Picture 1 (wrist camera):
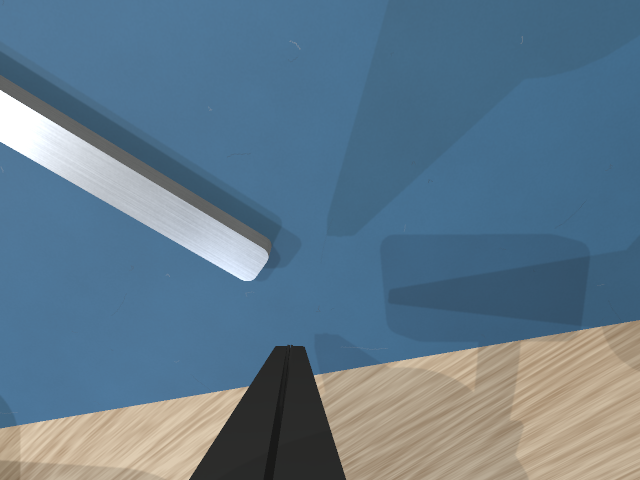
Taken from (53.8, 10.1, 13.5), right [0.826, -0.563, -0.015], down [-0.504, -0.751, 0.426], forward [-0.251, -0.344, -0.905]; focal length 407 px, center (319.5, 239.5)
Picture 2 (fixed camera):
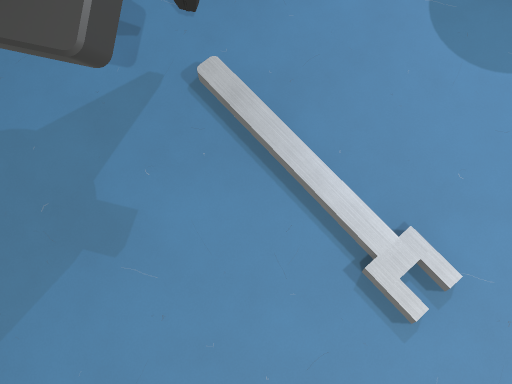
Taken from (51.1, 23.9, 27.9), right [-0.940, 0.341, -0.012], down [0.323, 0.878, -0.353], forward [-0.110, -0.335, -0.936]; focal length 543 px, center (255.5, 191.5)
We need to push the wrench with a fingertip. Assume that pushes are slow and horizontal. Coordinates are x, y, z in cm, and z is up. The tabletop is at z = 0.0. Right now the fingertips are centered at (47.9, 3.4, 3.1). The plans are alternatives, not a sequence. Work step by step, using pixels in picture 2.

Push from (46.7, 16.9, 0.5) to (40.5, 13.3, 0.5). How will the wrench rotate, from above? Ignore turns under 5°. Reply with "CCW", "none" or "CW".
Center of mass: (322, 183)
Path: (295, 231) to (375, 136)
Looking along the push, its line passes 0.6 cm right of the center of mass.
Pushing on the right turns it counterclockwise.
Answer: CCW

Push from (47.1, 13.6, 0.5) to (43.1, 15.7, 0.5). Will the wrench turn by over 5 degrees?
Center of mass: (322, 183)
Path: (266, 180) to (348, 189)
Looking along the push, its line passes 0.2 cm right of the center of mass.
That leaves almost no lever to turn it.
Answer: No.
